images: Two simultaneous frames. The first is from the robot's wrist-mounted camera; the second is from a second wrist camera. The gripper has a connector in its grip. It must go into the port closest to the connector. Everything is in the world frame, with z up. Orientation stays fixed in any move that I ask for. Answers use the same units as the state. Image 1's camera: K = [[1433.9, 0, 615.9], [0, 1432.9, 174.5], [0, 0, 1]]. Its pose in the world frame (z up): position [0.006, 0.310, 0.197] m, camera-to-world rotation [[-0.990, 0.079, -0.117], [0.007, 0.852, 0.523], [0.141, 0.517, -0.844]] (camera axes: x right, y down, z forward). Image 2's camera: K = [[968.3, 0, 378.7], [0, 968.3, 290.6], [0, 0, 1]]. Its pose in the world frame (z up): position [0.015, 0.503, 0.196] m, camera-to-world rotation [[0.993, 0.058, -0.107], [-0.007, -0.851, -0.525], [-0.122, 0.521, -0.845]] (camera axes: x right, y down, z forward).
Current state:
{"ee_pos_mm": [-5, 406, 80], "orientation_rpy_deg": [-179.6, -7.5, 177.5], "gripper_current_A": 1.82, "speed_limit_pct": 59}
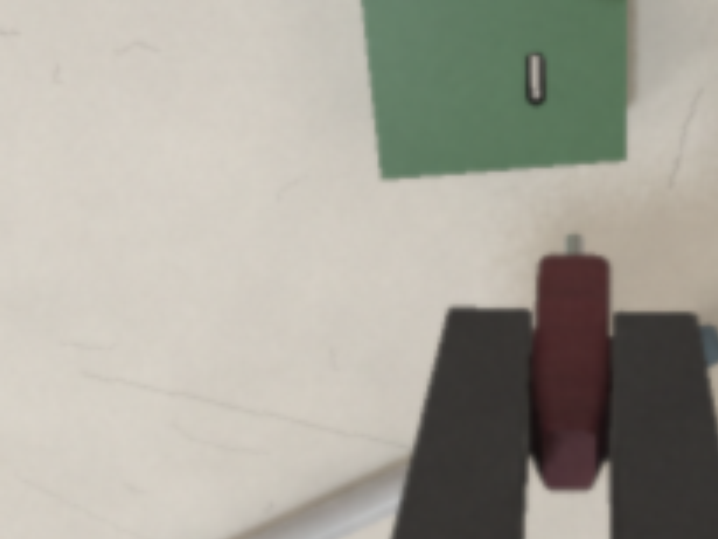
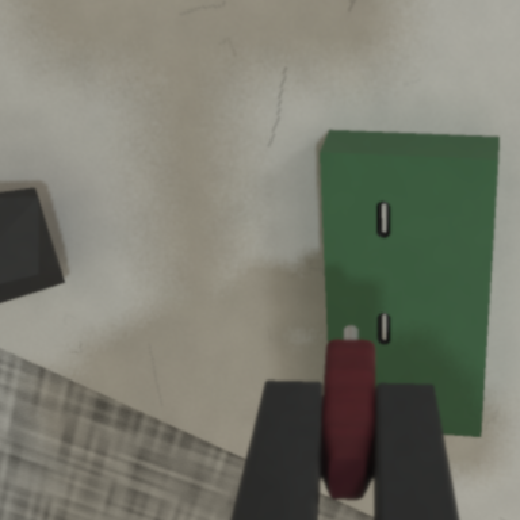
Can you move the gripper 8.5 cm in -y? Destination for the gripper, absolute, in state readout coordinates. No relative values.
[-5, 321, 80]

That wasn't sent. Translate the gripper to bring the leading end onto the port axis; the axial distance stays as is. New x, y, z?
[-5, 406, 80]
